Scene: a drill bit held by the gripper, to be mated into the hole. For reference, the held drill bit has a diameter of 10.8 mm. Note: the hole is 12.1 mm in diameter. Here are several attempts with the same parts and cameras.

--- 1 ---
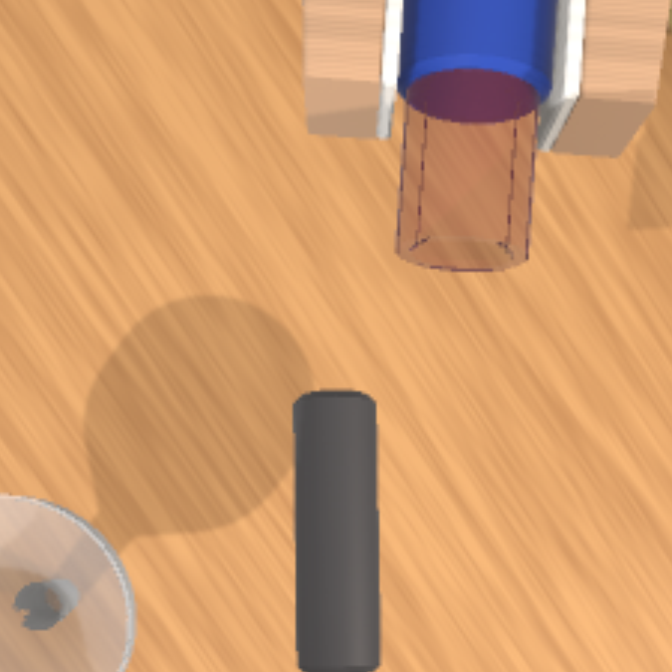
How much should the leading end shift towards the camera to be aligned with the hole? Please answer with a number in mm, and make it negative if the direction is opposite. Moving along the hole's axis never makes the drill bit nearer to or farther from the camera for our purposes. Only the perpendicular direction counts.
-3.5

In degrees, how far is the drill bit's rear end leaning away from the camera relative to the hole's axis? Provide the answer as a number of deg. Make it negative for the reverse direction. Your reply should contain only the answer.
-2.9
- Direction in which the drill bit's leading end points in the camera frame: [-0.02, -1.00, 0.05]

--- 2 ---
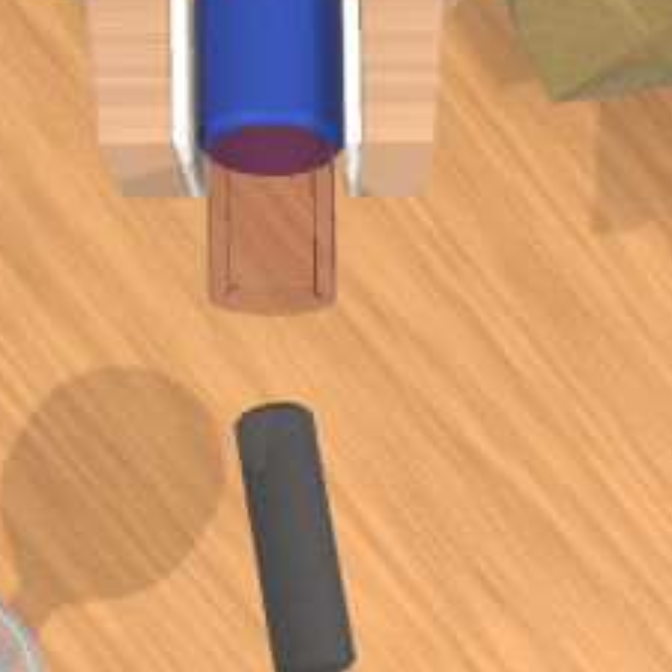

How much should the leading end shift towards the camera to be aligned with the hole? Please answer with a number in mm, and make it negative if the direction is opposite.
-2.1

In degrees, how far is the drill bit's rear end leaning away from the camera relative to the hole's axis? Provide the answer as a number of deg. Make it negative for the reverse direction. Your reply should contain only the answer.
-7.4
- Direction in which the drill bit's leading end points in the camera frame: [-0.17, -0.97, 0.17]

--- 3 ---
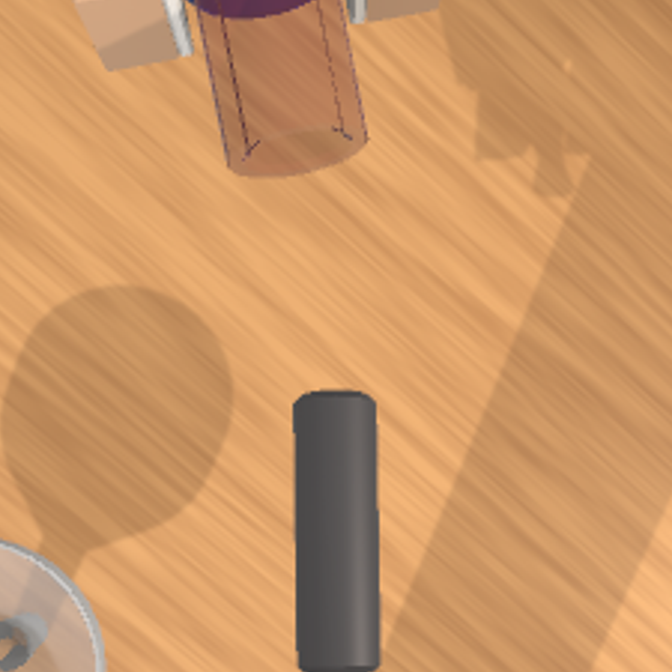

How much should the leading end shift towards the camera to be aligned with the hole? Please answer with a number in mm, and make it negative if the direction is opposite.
6.9

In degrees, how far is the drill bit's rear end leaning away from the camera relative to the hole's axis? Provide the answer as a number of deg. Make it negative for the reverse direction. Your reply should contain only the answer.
-4.9
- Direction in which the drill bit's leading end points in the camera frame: [-0.02, -1.00, 0.05]

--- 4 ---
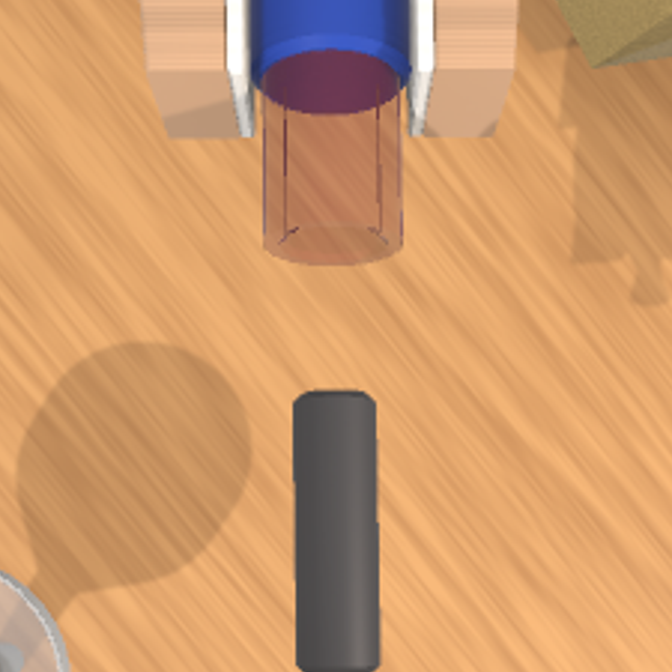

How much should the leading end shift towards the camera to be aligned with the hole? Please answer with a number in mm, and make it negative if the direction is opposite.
3.5

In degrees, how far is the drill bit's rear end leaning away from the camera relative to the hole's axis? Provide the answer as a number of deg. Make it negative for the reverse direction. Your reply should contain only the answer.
0.9
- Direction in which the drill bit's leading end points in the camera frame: [-0.02, -1.00, 0.04]

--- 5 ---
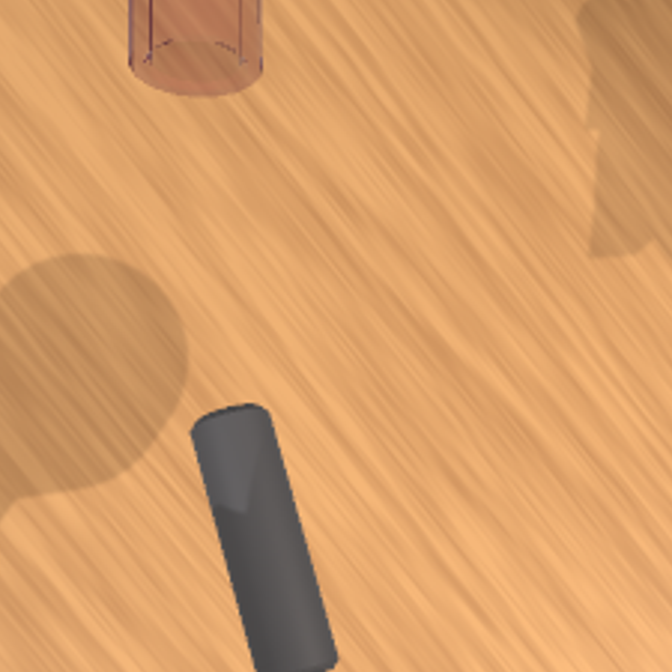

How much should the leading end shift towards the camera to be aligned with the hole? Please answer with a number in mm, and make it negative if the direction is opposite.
-0.5

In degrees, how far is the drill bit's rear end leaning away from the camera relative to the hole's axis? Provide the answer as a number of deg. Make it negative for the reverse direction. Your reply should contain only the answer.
-4.0
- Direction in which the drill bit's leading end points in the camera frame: [-0.27, -0.96, 0.09]

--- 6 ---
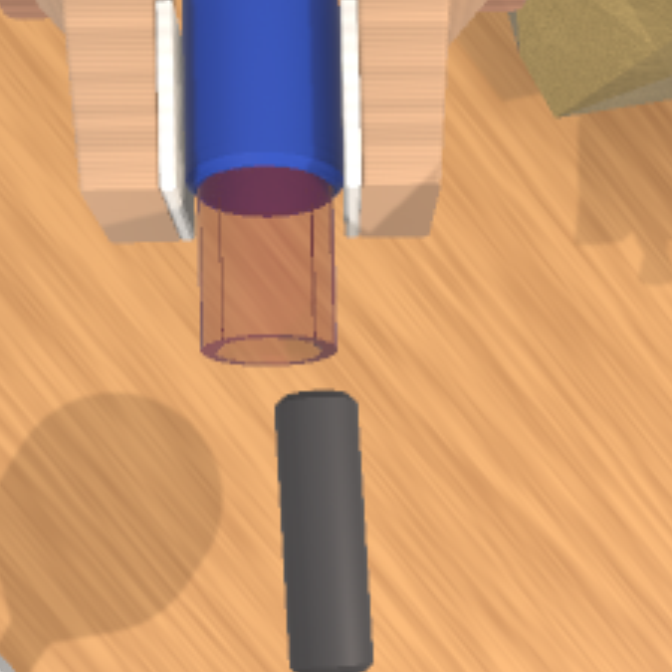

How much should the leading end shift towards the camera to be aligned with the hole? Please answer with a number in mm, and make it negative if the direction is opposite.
0.1
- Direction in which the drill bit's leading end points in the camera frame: [-0.06, -1.00, 0.05]

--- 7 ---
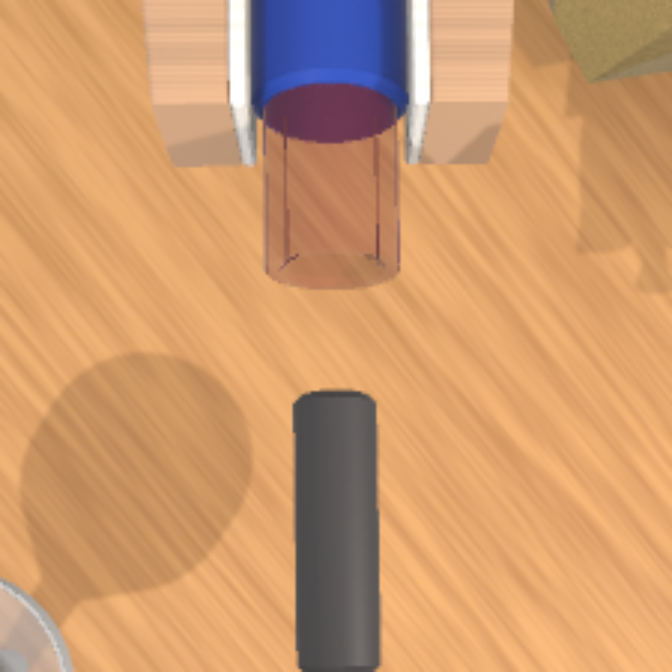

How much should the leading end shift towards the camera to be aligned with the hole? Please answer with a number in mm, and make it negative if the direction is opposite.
0.0

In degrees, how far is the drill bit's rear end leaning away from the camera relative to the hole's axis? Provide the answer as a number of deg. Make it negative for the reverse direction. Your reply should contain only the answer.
0.0
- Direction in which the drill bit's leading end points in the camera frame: [-0.02, -1.00, 0.05]

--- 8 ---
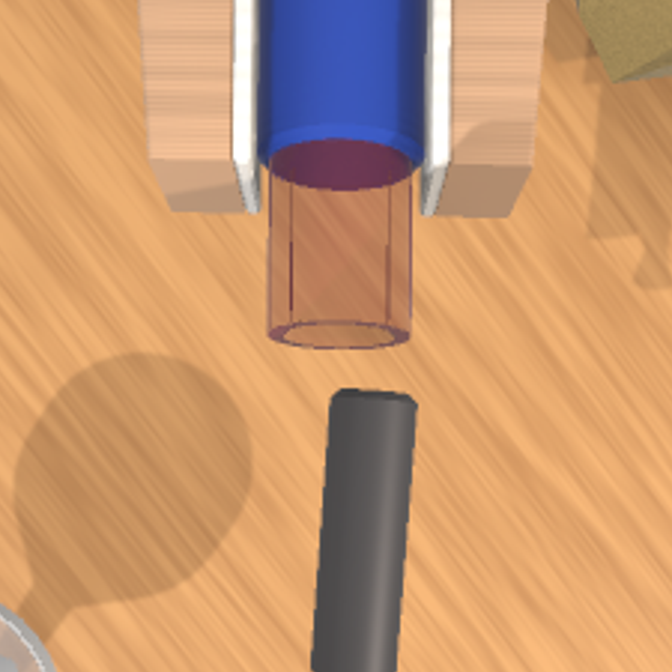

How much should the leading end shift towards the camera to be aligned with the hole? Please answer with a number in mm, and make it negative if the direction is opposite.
0.4

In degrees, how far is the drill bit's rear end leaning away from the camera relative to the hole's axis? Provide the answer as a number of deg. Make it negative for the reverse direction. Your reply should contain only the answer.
5.7
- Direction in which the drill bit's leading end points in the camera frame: [0.08, -0.99, -0.09]
